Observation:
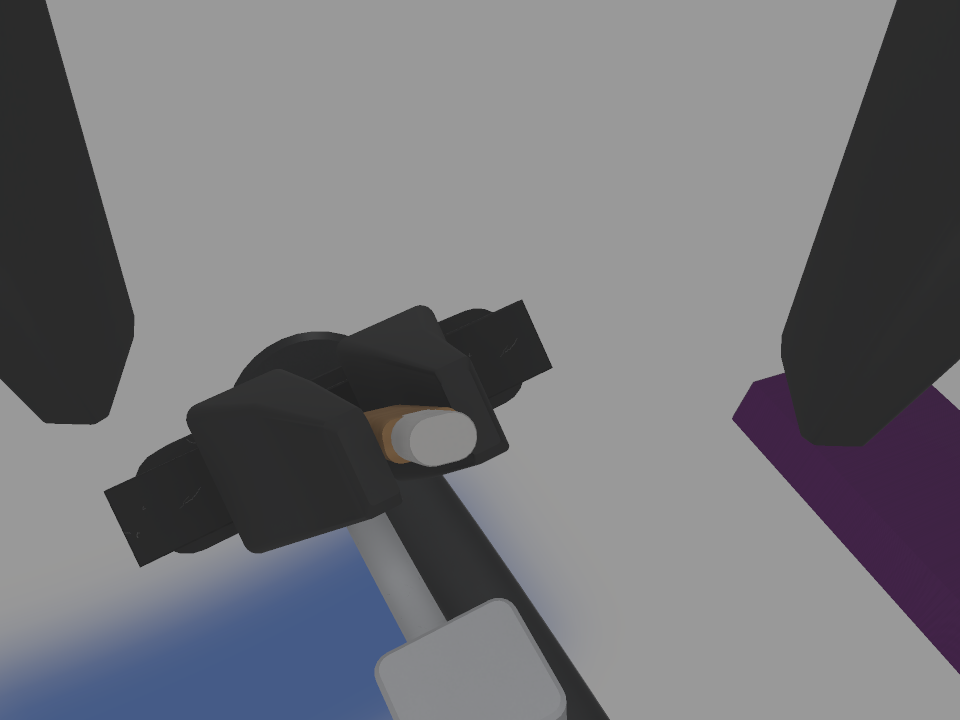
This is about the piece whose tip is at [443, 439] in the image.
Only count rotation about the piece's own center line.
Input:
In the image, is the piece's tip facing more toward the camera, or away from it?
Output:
toward
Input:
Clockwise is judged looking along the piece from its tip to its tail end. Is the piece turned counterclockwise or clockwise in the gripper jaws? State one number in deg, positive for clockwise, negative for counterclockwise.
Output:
12
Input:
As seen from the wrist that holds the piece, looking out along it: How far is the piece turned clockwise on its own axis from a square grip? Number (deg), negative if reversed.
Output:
-12
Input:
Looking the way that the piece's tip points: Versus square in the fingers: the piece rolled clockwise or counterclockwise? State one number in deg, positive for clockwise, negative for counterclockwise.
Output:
-12
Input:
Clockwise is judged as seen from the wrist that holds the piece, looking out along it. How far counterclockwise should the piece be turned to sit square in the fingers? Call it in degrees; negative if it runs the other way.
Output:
-12
